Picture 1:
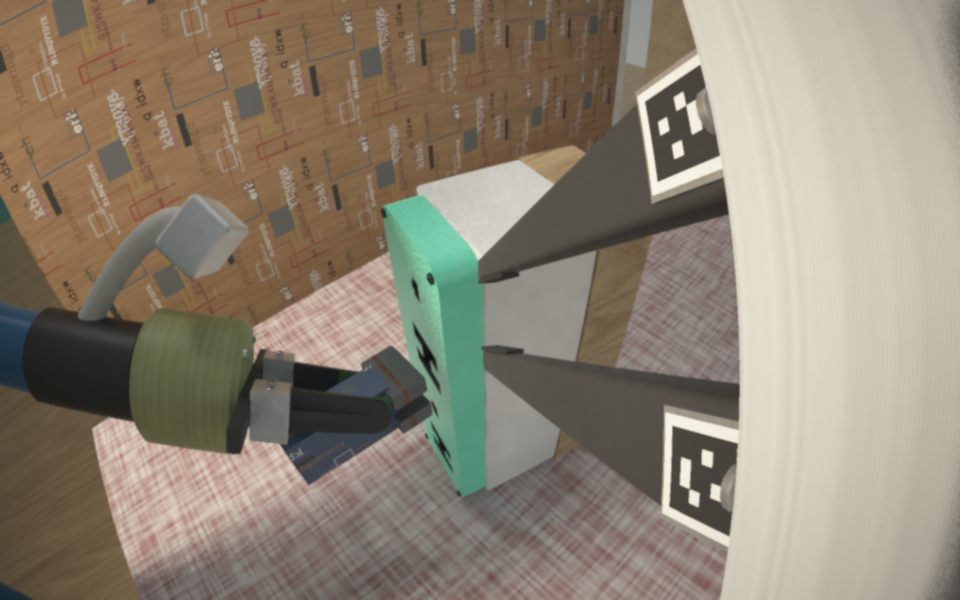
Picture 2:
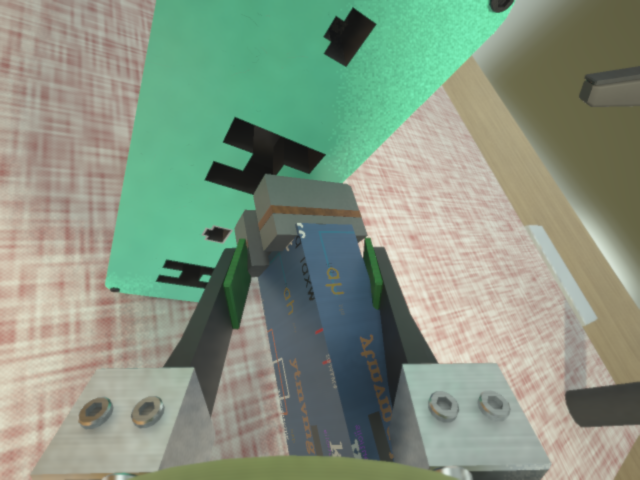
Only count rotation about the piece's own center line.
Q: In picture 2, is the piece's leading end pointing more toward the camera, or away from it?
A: Away
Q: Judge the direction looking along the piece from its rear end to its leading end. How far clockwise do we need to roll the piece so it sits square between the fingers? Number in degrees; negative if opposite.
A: -29
